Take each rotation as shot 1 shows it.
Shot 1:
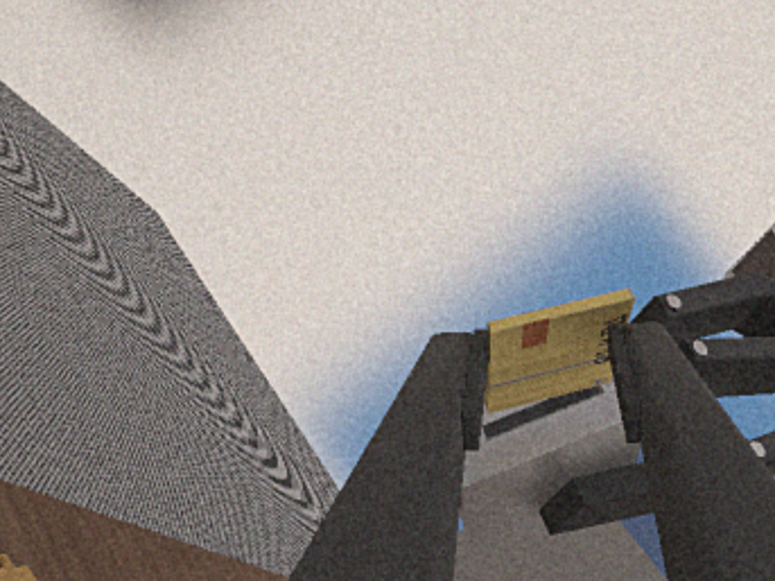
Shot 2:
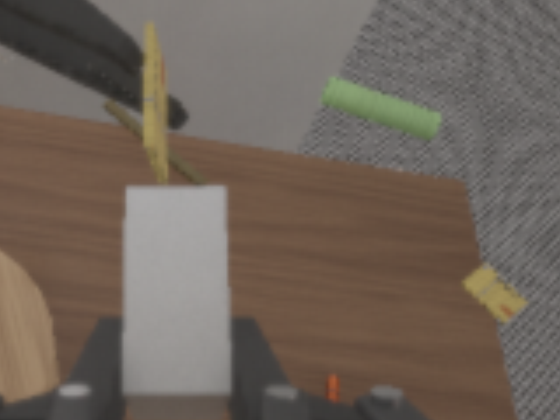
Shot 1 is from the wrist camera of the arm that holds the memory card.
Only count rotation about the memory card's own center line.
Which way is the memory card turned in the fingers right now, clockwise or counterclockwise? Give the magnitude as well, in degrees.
Counterclockwise, 15°
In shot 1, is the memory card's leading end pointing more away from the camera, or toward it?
Away
